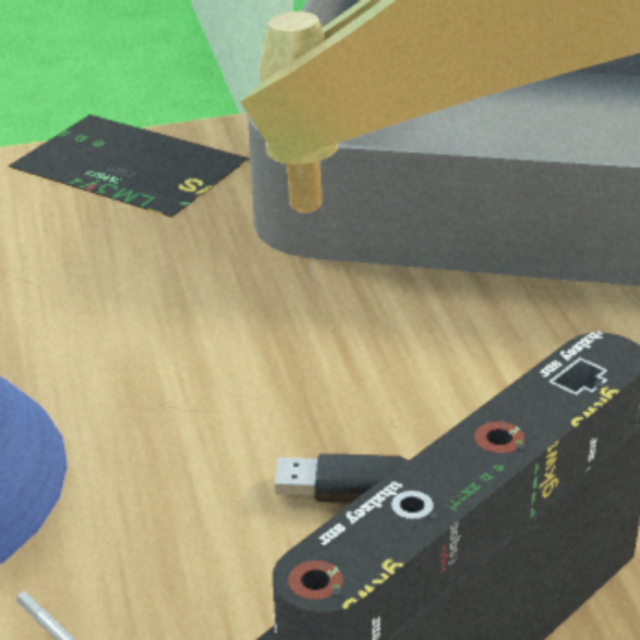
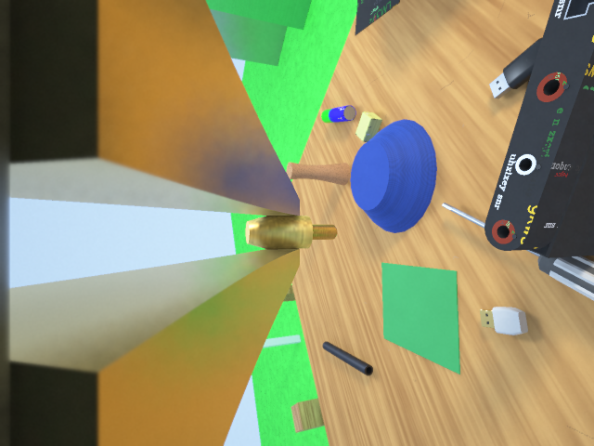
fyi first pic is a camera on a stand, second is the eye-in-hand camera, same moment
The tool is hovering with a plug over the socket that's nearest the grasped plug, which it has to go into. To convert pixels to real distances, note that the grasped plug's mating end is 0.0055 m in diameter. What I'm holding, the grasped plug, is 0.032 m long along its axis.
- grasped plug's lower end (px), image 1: (306, 207)
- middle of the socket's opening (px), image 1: (315, 579)
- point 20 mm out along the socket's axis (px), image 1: (313, 508)
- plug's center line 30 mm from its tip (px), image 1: (294, 36)
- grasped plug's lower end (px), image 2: (335, 232)
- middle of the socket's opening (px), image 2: (503, 231)
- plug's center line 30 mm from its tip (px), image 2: (254, 232)
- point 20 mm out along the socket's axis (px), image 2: (471, 232)
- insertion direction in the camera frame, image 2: [0.94, -0.01, 0.35]
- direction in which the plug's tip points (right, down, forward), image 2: [0.95, 0.00, 0.32]
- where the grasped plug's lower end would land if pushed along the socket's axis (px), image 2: (503, 229)
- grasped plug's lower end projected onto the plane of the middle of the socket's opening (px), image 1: (317, 576)

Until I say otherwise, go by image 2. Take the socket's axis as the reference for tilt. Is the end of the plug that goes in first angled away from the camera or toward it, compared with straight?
toward

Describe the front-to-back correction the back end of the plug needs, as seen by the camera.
Leaning toward the camera

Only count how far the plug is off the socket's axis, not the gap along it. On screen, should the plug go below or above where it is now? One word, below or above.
below

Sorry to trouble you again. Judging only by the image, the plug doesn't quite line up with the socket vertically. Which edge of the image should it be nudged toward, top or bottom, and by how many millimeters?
Bottom, 1 mm

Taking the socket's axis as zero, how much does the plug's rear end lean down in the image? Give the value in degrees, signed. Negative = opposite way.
0

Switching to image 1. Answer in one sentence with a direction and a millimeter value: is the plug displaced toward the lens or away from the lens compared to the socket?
It is displaced 1 mm away from the lens.

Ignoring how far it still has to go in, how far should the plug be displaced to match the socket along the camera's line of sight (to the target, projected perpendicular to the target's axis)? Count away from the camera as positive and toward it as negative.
-1 mm

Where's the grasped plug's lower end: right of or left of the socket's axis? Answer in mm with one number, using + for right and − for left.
1

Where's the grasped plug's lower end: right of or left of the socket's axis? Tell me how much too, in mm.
right, 1 mm
